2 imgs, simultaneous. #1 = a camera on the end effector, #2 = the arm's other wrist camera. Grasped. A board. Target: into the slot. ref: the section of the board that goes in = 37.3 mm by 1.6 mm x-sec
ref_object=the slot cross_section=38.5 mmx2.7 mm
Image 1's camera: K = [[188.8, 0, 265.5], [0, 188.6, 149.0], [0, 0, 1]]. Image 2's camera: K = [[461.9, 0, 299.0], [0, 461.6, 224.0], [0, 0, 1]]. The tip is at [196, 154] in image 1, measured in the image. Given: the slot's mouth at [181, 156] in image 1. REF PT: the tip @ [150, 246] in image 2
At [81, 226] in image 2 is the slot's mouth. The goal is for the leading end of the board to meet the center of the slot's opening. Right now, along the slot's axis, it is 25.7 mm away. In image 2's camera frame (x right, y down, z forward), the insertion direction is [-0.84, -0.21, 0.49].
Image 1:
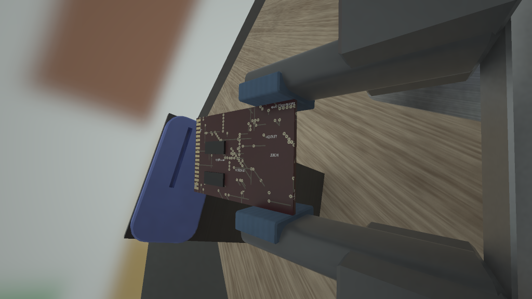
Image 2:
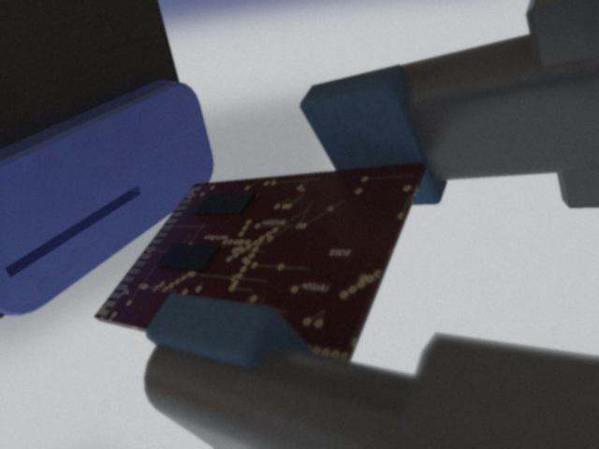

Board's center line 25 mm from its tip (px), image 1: [228, 155]
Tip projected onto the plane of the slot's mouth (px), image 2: [79, 221]
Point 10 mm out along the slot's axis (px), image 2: [106, 235]
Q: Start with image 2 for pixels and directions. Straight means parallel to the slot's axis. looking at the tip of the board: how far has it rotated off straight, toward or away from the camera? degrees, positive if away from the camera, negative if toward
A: +12°
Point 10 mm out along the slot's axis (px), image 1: [185, 155]
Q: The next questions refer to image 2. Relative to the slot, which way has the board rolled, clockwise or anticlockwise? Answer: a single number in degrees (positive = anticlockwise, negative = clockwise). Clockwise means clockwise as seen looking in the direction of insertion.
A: 16
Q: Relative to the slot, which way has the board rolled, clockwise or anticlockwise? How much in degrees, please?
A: 16° anticlockwise
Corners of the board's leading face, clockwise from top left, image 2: [194, 183], [198, 188], [98, 321], [92, 316]
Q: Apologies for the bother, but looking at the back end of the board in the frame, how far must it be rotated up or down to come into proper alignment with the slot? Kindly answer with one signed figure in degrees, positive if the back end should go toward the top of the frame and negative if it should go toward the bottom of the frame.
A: -9°
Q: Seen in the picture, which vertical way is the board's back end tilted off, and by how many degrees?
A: Up, 9°
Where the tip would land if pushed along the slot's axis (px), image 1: [183, 157]
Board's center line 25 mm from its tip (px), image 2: [229, 249]
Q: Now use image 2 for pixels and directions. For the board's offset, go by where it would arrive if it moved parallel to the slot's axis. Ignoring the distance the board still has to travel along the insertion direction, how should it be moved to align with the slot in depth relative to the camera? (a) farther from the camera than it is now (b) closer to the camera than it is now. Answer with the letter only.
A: a
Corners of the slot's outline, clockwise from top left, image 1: [188, 127], [192, 128], [173, 188], [168, 187]
